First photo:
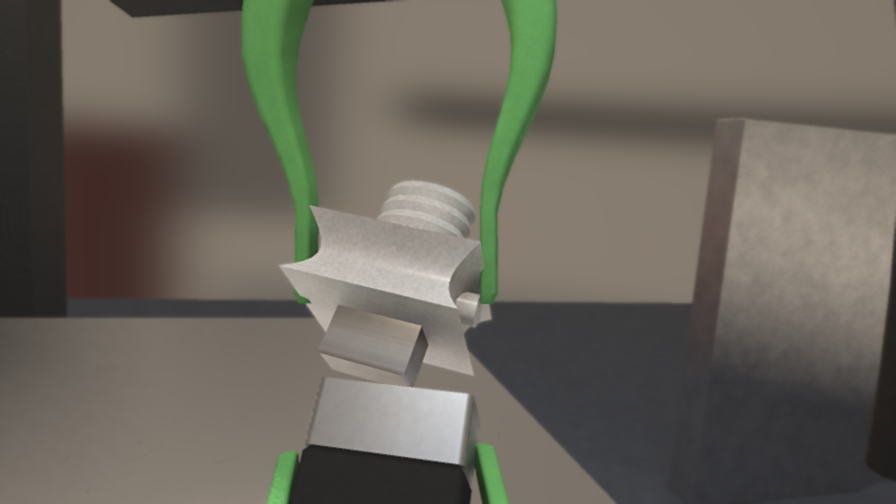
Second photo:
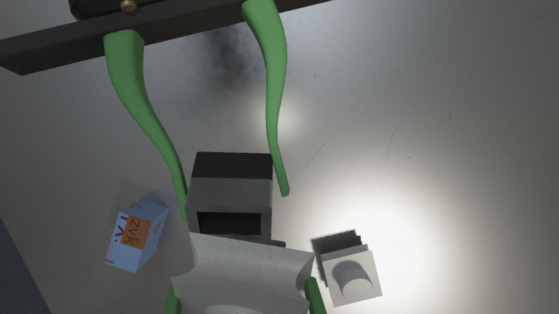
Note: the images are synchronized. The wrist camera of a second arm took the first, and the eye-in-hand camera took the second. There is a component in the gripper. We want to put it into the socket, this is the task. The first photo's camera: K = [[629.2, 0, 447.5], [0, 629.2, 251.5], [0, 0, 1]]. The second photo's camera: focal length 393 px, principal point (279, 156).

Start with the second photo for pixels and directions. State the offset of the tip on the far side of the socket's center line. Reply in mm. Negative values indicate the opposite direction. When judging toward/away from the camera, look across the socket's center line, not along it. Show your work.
The second photo: tip at (258, 245), socket at (229, 223)
The first photo: tip at (365, 372), socket at (404, 402)
Let g be the gap along the axis, d the offset away from the second photo's camera, and s the offset to the right in the second photo
s ≈ 9.4 mm
In the second photo it looks 5.7 mm out along the axis: 0.8 g + 0.59 d - 0.03 s = 5.7
In the first photo it looks 4.0 mm out along the axis: 0.96 g - 0.25 d - 0.08 s = 4.0
Solving: g = 5.6 mm, d = 2.5 mm
So: 2.5
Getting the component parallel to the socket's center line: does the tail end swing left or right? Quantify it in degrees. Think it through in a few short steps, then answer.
Tip at (258, 245)
20 mm back along its center line: (243, 307)
If it were straight, that would be at (255, 308)
The difference has a component of 11.6 px left
At about 3.68 px/mm, that's 11.6 / 3.68 = 3.2 mm
Its tail end leans asin(3.2 / 20) = 9° that way, so its tip points right
So: 9 degrees right
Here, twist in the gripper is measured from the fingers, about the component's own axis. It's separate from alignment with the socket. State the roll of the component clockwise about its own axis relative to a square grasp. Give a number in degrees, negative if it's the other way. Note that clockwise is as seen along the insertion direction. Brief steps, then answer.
Across its tip, its midline runs from (232, 241) to (284, 249)
Square in the fingers, that would run from (232, 241) to (284, 249)
So it's rolled about 0°
So: 0
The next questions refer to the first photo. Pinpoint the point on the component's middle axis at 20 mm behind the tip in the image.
(401, 281)
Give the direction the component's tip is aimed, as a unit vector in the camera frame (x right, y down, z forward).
[-0.31, 0.84, -0.46]
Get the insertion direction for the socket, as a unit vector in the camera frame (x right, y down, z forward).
[-0.15, 0.86, -0.49]
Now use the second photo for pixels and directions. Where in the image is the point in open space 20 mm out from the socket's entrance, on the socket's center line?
(222, 282)
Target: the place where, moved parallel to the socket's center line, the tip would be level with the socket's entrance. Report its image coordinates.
(258, 230)
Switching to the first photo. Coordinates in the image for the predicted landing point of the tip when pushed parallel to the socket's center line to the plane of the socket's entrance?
(358, 401)
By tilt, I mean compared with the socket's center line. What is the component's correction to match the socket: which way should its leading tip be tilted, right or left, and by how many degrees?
Right, 9 degrees
